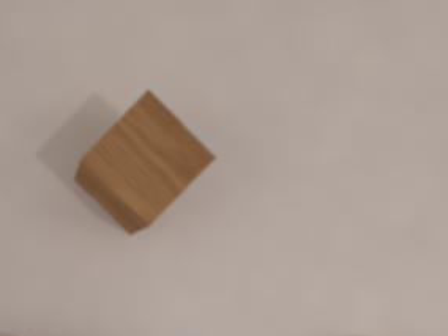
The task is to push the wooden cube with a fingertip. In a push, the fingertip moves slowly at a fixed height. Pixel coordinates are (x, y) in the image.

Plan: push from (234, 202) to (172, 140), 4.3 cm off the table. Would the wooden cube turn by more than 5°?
Yes
